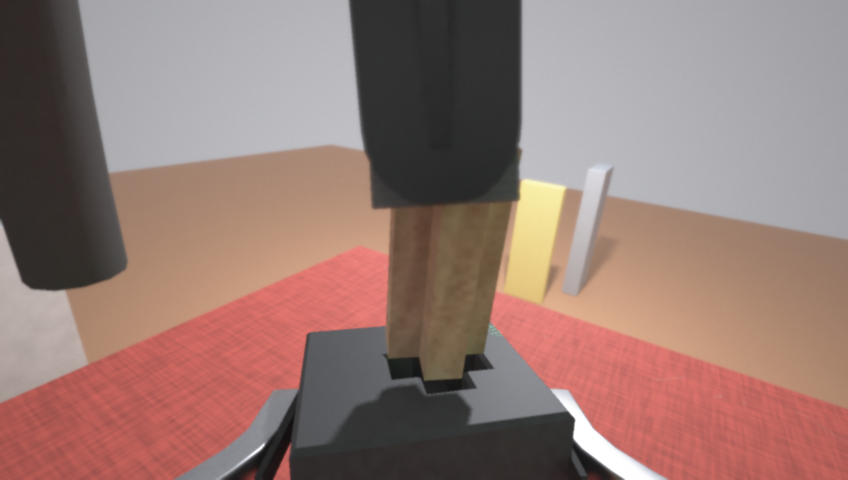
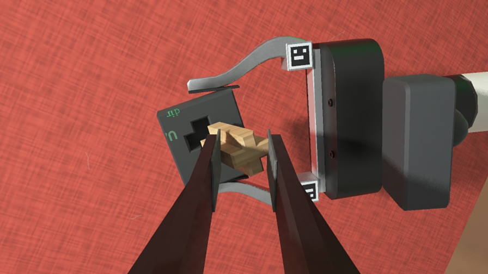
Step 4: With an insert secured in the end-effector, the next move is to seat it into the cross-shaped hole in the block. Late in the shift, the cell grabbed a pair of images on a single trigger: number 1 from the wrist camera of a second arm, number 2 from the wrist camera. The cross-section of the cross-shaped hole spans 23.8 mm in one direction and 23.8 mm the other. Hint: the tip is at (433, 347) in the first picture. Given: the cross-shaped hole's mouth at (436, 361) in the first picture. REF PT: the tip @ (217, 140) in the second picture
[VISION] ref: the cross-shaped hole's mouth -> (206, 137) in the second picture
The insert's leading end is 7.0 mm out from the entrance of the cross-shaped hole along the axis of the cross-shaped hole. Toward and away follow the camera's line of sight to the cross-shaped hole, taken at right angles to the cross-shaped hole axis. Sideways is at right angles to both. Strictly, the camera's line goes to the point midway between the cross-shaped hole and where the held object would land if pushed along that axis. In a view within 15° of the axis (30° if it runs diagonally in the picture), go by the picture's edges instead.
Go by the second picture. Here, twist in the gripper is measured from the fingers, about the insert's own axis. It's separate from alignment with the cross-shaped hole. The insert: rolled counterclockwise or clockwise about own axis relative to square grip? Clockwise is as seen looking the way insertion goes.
Counterclockwise
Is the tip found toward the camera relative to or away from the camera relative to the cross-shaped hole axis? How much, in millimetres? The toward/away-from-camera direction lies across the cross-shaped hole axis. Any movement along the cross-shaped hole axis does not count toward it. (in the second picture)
Away, 3.1 mm
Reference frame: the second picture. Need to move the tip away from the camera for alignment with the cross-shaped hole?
No
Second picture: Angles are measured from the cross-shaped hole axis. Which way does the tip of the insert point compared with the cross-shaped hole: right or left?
Left
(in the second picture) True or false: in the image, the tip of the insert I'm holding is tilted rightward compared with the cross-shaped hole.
False
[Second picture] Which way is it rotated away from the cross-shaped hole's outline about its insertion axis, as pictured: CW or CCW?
CW
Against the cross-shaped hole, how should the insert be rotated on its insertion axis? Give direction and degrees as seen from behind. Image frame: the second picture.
Anticlockwise 3°
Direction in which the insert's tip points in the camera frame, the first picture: [-0.07, 0.89, 0.46]
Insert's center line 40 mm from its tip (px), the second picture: (245, 151)
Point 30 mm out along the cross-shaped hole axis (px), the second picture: (212, 150)
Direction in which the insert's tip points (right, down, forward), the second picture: [-0.42, -0.13, 0.90]
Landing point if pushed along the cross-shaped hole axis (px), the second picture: (216, 137)
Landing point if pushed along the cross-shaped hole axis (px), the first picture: (432, 375)
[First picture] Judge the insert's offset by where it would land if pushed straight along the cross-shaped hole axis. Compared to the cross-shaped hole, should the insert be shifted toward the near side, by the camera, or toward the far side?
Toward the far side, 6.2 mm.
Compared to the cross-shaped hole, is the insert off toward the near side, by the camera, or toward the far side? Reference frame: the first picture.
Toward the near side, 6.2 mm.
